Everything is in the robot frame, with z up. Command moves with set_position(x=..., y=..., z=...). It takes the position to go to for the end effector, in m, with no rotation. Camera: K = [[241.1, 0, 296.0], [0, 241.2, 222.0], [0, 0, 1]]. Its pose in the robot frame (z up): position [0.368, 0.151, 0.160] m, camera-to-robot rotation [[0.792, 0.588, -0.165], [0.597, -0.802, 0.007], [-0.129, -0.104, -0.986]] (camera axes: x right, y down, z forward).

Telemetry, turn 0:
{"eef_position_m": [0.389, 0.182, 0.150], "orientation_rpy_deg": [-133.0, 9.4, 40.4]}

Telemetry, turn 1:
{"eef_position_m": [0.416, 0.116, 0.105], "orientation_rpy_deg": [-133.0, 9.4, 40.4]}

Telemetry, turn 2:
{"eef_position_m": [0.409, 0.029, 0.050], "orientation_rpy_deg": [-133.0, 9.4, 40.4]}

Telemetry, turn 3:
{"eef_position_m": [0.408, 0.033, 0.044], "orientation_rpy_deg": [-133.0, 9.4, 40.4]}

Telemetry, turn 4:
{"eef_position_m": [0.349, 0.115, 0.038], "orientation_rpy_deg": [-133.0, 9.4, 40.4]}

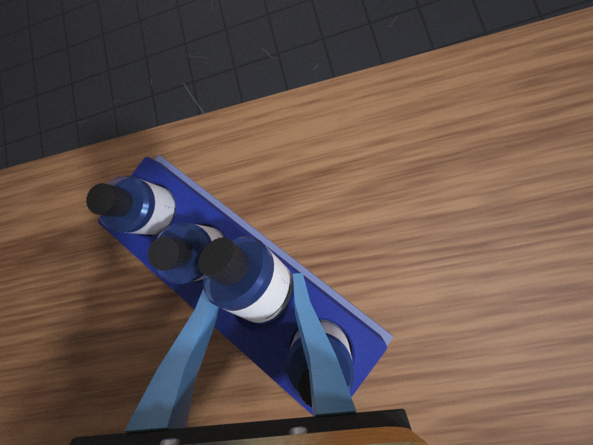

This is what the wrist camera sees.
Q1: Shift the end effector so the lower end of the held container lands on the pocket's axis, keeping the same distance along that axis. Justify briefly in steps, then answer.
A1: Now at [0.349, 0.115, 0.038]
Move by [-0.004, -0.011, 0.000]
x: 0.349 - 0.004 = 0.345
y: 0.115 - 0.011 = 0.104
z: 0.038 + 0.000 = 0.038
So: set_position(x=0.345, y=0.104, z=0.038)
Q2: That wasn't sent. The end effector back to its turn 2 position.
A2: set_position(x=0.409, y=0.029, z=0.050)
